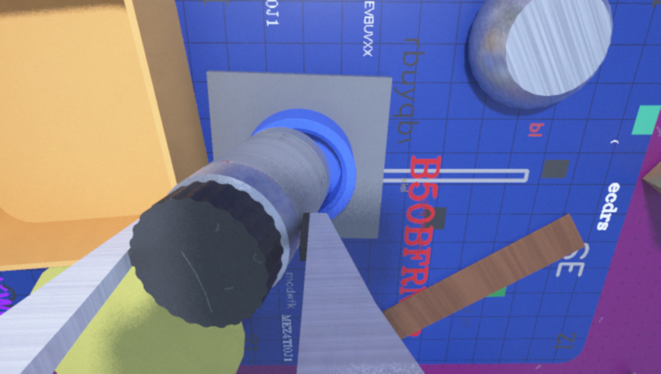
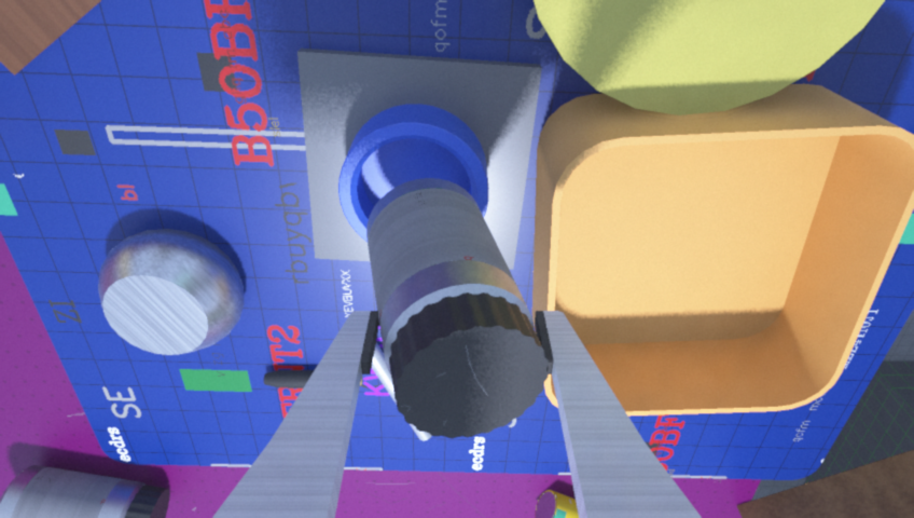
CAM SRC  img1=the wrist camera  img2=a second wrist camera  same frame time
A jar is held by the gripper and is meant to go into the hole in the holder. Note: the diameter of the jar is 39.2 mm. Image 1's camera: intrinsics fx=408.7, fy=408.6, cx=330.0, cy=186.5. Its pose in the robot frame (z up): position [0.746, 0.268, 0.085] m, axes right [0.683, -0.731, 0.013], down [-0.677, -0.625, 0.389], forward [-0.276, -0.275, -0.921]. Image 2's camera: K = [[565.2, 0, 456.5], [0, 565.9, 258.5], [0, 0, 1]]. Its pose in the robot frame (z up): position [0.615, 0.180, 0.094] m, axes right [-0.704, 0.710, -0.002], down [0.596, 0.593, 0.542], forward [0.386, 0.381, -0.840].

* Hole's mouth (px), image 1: (296, 177)
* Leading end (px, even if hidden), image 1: (284, 172)
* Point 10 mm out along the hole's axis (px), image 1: (295, 186)
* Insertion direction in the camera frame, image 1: [-0.01, -0.39, 0.92]
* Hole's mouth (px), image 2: (413, 195)
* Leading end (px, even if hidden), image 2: (424, 227)
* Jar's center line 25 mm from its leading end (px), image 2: (437, 270)
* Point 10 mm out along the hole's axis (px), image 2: (411, 209)
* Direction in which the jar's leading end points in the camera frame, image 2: [-0.21, -0.56, 0.80]
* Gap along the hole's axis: 11.1 mm
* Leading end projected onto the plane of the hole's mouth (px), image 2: (425, 212)
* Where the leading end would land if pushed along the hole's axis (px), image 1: (286, 163)
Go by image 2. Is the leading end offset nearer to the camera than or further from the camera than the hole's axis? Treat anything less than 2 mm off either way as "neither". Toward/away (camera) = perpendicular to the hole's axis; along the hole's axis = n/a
Further
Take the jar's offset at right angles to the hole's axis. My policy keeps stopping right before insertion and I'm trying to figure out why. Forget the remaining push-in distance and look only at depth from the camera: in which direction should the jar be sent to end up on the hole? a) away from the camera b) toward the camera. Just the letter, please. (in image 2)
b
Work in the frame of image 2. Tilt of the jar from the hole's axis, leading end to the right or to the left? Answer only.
Left
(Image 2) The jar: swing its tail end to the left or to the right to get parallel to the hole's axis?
Left
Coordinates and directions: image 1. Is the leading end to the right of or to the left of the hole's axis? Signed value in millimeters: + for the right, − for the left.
-5.5
